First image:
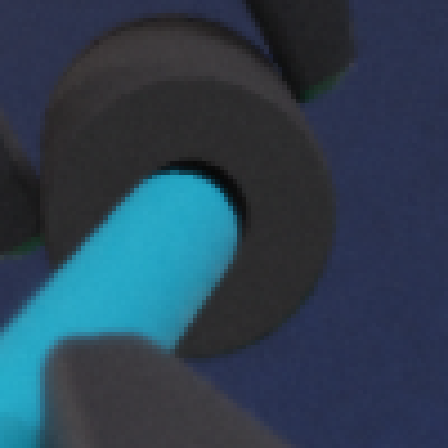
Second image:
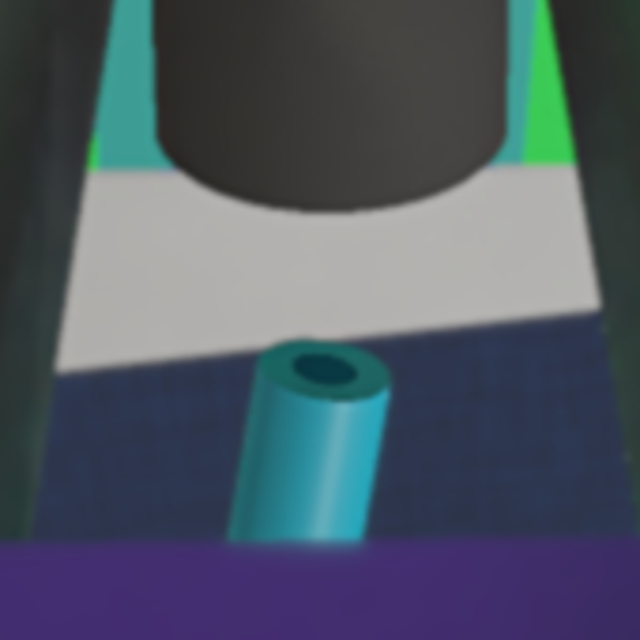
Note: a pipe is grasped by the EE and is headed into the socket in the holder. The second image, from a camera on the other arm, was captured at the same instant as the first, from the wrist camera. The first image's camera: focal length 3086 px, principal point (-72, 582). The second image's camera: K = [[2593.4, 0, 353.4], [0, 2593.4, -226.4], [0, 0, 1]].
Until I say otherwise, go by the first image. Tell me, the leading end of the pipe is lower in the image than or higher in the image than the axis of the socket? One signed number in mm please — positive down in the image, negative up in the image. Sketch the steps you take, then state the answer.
Leading end at (176, 233), socket at (189, 218)
Gap along the axis ≈ 11.9 mm
Pushed straight in, it lands at (167, 194)
Its miss has a component of 24.2 px up in the image
Scale that way ≈ 17.43 px/mm
Offset = 24.2 / 17.43 = 1.4 mm
=> -1.4
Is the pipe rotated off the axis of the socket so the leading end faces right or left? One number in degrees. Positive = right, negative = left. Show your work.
Leading end at (176, 233)
30 mm back along its center line: (76, 360)
If it were straight, that would be at (207, 362)
The difference has a component of 130.8 px left
At about 22.78 px/mm, that's 130.8 / 22.78 = 5.7 mm
Its back end leans asin(5.7 / 30) = 11° that way, so its leading end points right
=> 11
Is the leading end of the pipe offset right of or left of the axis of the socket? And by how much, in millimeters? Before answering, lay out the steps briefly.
Leading end at (176, 233), socket at (189, 218)
Gap along the axis ≈ 11.9 mm
Pushed straight in, it lands at (167, 194)
Its miss has a component of 22.4 px left
Scale that way ≈ 17.62 px/mm
Offset = 22.4 / 17.62 = 1.3 mm
=> Left, 1.3 mm
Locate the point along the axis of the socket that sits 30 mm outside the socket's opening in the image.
(219, 334)
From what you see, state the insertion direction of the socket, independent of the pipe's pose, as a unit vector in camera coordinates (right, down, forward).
[0.03, -0.30, 0.95]
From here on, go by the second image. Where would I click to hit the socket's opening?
(331, 131)
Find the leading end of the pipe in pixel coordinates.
(324, 369)
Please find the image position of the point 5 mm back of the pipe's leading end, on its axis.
(308, 461)
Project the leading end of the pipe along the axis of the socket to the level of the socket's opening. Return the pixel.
(322, 149)
